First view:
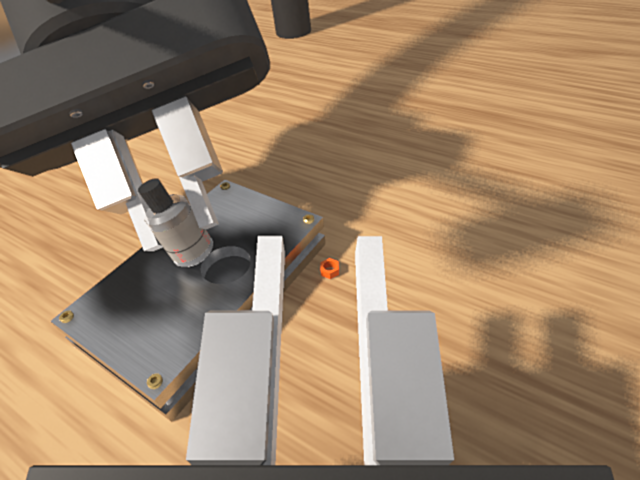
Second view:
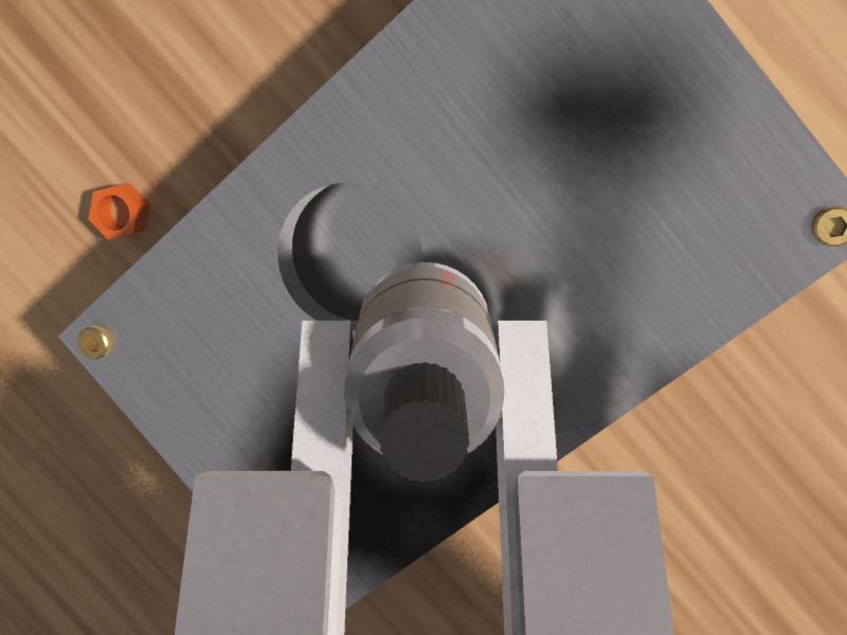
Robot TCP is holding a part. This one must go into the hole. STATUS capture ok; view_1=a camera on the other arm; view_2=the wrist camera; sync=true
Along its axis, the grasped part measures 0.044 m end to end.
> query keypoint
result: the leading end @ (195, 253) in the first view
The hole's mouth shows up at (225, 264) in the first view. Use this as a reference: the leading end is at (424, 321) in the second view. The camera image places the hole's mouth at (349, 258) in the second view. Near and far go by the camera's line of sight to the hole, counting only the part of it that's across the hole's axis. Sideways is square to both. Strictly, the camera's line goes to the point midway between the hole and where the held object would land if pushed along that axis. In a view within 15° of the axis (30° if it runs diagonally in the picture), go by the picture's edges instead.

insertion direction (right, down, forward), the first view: [0.08, 0.70, 0.71]
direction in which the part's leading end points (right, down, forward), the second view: [0.00, -0.33, 0.94]
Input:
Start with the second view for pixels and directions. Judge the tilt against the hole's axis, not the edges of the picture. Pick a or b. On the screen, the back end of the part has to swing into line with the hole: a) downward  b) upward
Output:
b
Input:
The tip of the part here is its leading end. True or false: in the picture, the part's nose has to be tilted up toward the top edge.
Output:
False
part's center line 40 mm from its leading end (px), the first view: (153, 192)
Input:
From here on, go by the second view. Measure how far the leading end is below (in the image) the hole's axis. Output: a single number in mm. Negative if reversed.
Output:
+9.6
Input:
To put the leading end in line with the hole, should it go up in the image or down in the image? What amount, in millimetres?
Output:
up, 9.6 mm
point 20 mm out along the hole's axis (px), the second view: (312, 279)
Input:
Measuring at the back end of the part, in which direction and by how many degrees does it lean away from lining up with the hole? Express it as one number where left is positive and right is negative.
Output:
-11°
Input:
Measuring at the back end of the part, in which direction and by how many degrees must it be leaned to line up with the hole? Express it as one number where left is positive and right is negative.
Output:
+11°
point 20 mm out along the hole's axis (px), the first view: (215, 236)
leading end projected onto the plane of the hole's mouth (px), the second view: (428, 317)
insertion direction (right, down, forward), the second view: [0.19, -0.23, 0.96]
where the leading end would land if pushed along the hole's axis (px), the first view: (197, 258)
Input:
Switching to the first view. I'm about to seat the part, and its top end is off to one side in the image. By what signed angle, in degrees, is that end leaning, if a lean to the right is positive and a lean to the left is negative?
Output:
-10°
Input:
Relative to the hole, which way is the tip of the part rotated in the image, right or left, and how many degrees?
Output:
Right, 10 degrees
